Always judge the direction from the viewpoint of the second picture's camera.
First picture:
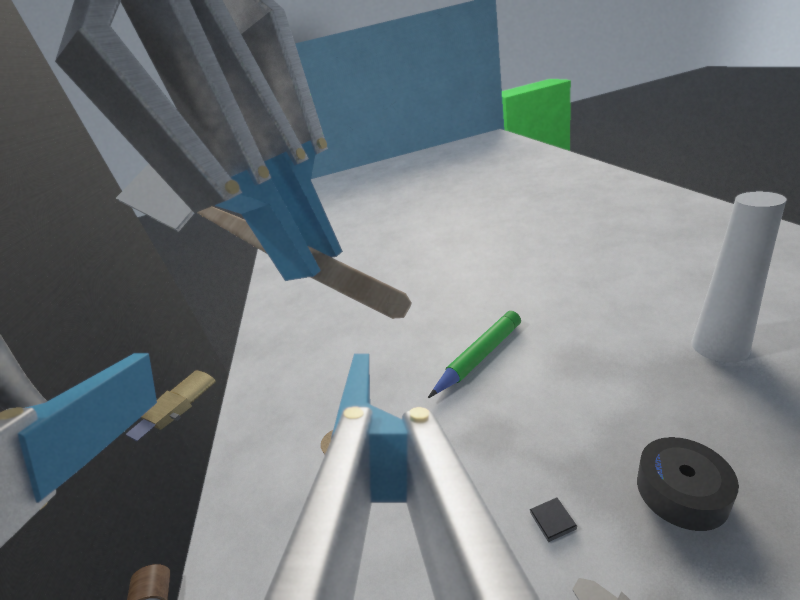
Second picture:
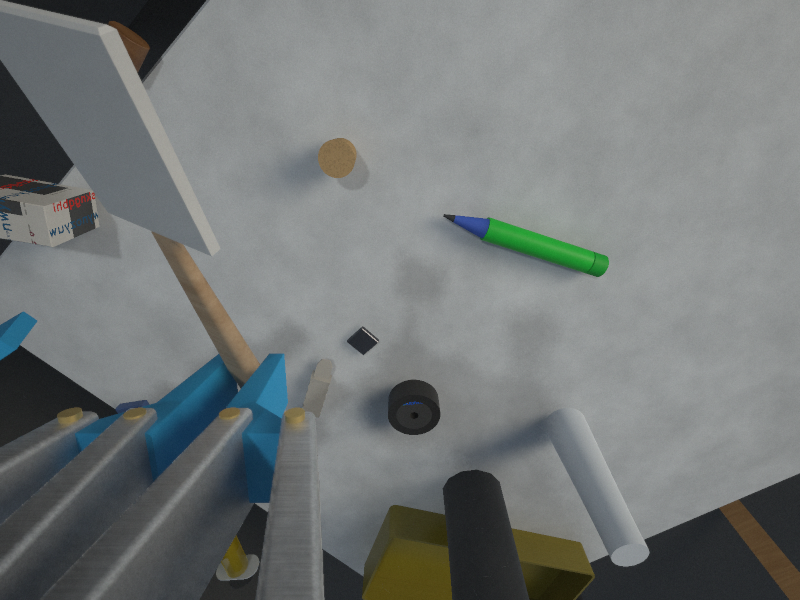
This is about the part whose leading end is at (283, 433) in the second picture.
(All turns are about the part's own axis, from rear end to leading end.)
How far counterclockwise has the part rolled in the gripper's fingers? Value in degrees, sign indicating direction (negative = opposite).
-27
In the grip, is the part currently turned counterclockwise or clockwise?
clockwise
